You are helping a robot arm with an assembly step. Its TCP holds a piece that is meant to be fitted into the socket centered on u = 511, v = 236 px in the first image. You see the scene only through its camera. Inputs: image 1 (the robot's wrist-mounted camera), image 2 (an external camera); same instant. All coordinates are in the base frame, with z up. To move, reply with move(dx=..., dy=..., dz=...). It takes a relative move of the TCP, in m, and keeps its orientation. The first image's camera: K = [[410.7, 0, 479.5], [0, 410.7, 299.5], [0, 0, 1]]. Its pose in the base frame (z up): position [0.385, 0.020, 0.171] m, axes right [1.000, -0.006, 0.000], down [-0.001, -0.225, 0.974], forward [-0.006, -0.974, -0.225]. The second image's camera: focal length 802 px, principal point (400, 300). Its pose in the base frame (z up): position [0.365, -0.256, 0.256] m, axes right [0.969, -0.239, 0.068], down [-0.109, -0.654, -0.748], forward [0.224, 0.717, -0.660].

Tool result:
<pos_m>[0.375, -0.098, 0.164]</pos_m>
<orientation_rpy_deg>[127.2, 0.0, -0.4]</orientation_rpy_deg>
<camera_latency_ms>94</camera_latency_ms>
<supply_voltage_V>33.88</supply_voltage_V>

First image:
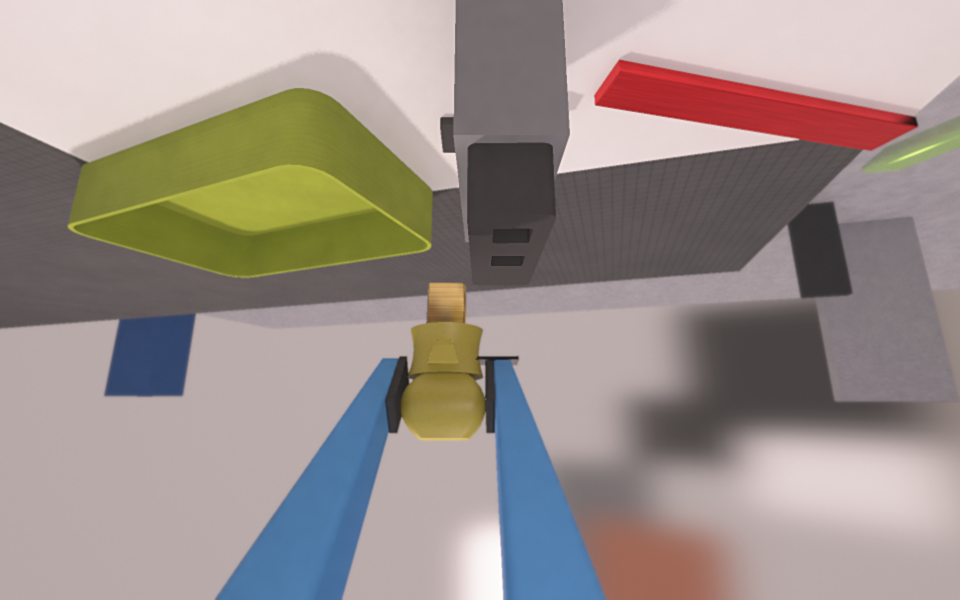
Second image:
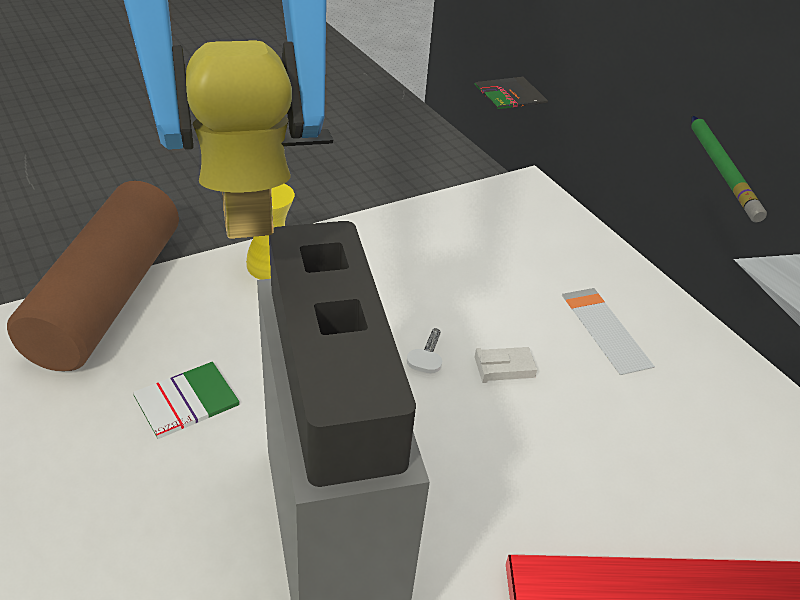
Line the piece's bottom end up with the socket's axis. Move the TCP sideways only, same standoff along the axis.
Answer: move(dx=0.019, dy=0.004, dz=0.000)
